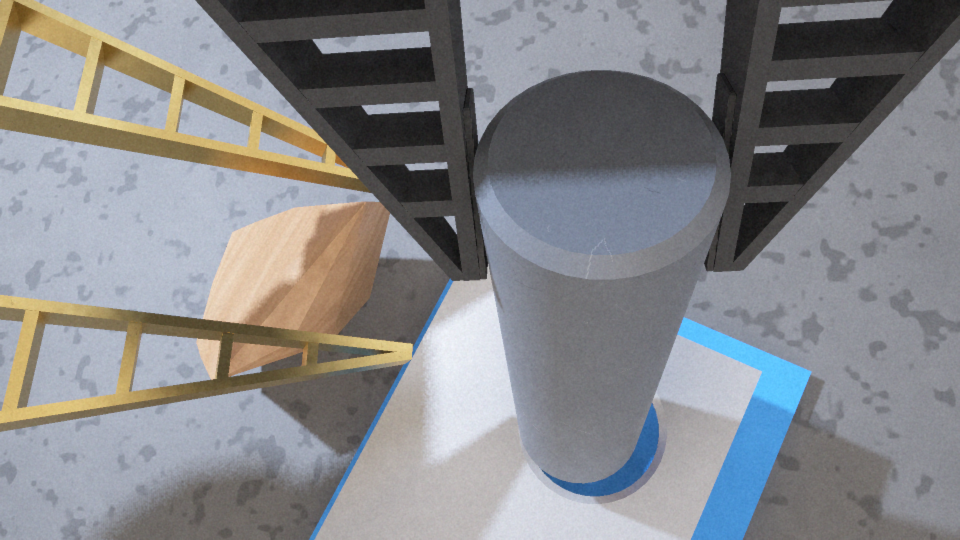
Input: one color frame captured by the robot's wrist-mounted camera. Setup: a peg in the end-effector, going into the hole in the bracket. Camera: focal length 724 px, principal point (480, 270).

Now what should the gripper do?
Swing the peg's upper end 5° to the left and 9° toward the bottom of the picture, pivoting on its tip. Shift the peg 0.3 cm to the right. Then slide it straight in.
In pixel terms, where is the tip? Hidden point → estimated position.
(578, 424)
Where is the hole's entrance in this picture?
(591, 427)
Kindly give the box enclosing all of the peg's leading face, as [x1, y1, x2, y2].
[527, 375, 630, 476]
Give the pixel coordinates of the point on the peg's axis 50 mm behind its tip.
(583, 355)
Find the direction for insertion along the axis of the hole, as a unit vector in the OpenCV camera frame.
[0.19, 0.32, 0.93]
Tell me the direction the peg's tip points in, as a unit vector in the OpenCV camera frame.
[0.10, 0.46, 0.88]
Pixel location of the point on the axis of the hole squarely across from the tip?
(589, 422)
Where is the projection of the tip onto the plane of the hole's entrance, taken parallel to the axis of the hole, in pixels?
(580, 428)
